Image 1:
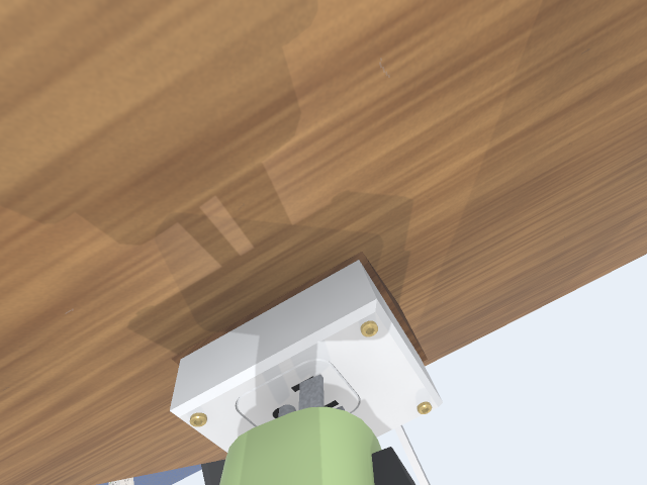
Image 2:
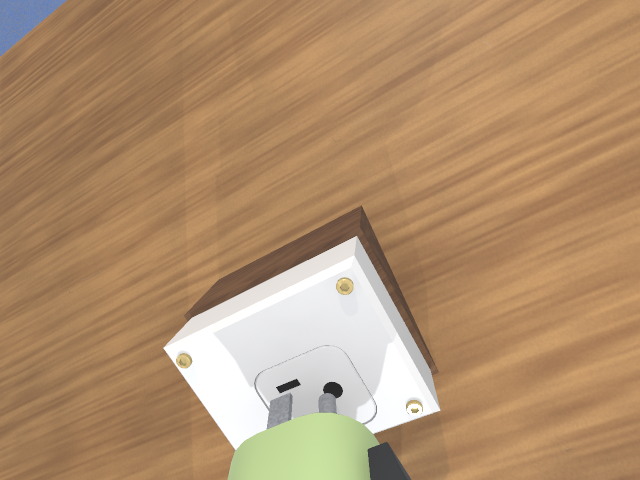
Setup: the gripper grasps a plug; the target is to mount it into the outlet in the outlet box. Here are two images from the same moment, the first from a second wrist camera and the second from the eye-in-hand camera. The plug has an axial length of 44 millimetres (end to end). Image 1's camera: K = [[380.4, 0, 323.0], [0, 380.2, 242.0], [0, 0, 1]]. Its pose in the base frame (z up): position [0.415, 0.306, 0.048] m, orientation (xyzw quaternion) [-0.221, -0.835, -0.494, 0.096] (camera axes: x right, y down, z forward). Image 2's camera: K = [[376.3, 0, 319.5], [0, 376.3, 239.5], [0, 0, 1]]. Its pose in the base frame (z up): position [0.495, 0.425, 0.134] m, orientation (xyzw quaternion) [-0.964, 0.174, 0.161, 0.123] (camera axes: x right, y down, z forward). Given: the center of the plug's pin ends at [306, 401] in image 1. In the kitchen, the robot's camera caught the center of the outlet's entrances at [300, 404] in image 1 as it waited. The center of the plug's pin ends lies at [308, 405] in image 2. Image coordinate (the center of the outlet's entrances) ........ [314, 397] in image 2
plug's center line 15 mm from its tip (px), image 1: [304, 450]
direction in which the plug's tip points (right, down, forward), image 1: [-0.02, -0.39, 0.92]
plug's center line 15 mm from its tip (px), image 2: [307, 454]
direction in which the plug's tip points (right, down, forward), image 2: [-0.02, -0.39, 0.92]
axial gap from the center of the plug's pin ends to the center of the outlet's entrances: 1.1 mm
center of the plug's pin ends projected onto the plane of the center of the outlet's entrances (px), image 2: [309, 403]
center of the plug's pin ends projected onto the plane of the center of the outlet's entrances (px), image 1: [305, 398]

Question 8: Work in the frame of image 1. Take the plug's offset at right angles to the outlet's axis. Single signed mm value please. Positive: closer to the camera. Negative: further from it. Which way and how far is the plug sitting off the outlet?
2.0

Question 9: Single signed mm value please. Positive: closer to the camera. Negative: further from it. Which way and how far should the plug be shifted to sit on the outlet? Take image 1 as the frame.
-2.0

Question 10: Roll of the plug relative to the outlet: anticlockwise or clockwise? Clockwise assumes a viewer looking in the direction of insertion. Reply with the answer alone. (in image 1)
clockwise

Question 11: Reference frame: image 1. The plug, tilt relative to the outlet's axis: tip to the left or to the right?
right

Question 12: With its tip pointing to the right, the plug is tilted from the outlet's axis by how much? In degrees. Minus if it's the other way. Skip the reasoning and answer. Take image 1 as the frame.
8

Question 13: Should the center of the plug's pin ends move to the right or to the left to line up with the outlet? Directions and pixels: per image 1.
left

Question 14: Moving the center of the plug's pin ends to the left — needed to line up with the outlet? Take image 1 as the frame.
yes

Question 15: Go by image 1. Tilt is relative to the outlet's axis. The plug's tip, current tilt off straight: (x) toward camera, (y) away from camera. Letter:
y

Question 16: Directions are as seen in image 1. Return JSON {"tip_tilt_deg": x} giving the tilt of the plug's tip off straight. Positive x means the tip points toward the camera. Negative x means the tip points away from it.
{"tip_tilt_deg": -7}

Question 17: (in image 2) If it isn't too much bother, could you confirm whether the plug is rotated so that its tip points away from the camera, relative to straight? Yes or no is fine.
No

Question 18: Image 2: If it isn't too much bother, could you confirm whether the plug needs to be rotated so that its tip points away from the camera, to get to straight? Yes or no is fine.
Yes

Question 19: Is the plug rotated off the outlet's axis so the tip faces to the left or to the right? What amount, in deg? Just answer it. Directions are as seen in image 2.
left, 9°
